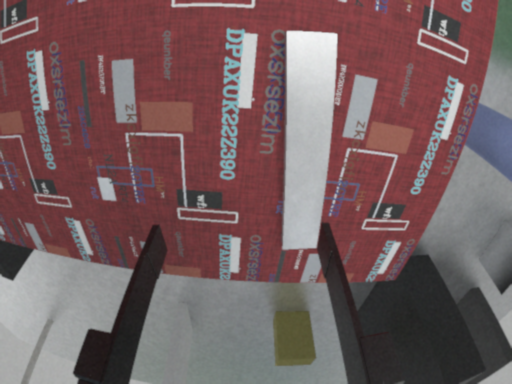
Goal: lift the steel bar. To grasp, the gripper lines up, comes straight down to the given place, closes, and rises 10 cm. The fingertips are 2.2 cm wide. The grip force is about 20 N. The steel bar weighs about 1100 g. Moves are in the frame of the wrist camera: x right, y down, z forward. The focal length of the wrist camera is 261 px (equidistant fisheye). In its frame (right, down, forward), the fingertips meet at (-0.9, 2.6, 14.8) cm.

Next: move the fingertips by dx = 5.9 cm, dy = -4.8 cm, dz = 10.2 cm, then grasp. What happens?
It's held firmly, and lifts cleanly.

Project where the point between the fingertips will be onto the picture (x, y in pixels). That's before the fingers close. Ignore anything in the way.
(307, 169)
